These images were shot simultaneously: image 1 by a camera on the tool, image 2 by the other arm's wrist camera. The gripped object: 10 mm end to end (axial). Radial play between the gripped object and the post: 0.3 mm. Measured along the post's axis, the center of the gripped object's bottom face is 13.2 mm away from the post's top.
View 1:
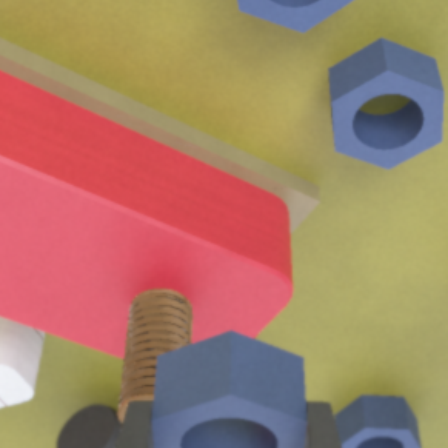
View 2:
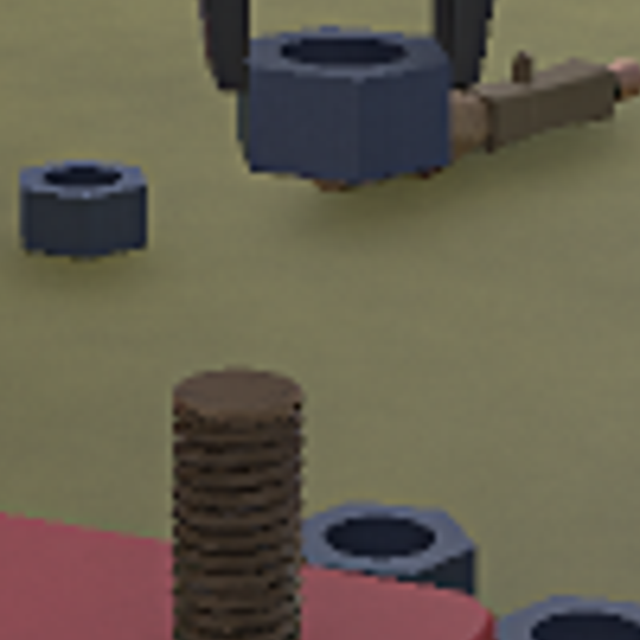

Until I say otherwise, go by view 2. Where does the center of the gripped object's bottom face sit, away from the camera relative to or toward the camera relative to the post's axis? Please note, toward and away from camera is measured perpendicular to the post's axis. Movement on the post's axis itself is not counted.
away
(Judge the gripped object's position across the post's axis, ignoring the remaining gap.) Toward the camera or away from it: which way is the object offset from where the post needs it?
Away
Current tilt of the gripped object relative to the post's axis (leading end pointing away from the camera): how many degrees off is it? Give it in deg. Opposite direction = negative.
0
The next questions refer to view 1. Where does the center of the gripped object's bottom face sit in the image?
(230, 379)
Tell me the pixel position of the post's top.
(152, 417)
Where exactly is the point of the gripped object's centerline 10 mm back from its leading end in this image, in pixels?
(229, 443)
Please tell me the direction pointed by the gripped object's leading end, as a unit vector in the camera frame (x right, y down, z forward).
[-0.02, -0.70, 0.71]
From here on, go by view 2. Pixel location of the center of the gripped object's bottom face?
(342, 154)
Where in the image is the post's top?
(238, 389)
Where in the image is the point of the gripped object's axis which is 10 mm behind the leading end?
(343, 53)
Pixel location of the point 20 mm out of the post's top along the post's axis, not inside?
(239, 170)
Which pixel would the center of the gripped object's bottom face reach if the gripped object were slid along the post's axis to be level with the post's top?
(340, 285)
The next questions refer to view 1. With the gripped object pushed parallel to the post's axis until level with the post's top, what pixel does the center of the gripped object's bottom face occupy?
(231, 305)
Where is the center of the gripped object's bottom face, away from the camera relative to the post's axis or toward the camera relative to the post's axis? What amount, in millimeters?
toward, 29.7 mm
